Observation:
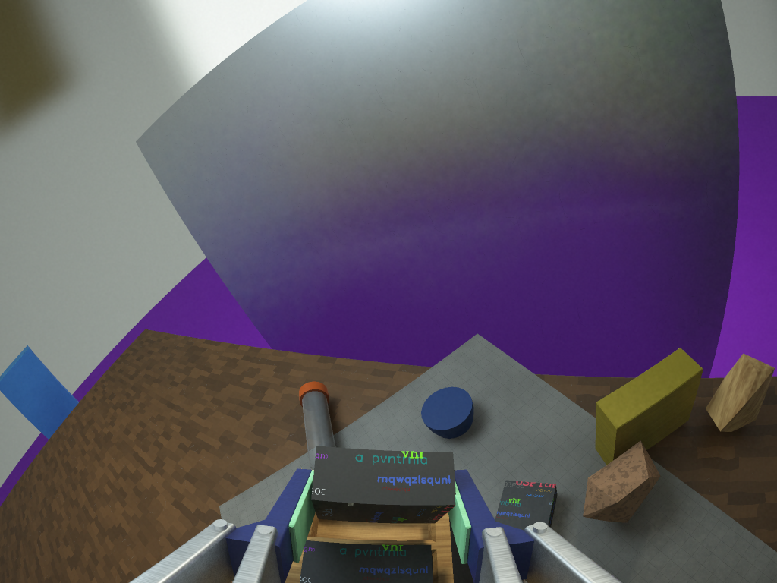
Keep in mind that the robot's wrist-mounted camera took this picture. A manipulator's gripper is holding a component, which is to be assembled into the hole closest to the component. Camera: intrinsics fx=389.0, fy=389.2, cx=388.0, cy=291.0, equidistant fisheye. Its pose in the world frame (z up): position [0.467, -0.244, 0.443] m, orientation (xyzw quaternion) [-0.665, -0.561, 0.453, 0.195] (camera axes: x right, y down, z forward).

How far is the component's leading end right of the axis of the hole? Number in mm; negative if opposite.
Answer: 3
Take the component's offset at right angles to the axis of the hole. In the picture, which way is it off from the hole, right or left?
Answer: right
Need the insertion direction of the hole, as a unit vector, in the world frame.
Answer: [0.01, -0.38, -0.92]
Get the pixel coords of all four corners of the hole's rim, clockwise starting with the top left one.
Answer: (316, 488), (429, 490), (431, 538), (310, 535)
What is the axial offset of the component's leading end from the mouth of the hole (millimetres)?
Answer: 17
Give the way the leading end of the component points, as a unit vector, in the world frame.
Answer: [-0.19, -0.47, -0.86]
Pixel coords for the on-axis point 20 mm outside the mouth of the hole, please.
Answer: (370, 497)
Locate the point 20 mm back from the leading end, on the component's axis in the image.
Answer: (381, 489)
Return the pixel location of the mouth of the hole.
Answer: (371, 514)
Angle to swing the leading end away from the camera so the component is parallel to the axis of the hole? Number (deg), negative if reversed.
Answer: -12
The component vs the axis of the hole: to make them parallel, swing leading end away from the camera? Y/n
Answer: No
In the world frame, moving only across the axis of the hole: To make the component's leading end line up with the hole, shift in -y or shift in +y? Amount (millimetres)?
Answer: 3 mm -y
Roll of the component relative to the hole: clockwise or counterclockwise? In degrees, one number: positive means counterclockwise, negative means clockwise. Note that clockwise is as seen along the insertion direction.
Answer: 1
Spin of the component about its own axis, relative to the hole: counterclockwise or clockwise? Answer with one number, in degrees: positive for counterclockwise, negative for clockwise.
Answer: 1
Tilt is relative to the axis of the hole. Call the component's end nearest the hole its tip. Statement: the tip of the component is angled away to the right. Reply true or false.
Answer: false
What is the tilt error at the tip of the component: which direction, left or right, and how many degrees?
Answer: Left, 5°
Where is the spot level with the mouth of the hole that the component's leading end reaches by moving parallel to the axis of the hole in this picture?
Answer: (378, 514)
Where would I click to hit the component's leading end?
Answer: (377, 500)
